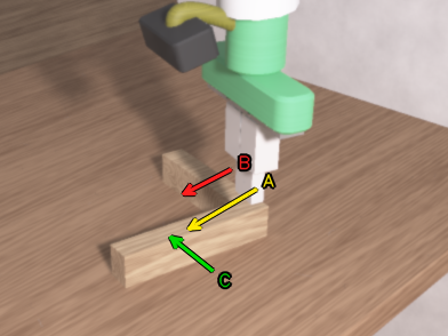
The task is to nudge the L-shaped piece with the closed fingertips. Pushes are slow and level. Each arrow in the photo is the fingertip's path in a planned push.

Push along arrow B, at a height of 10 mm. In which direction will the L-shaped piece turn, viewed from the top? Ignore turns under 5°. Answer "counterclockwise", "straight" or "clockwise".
counterclockwise
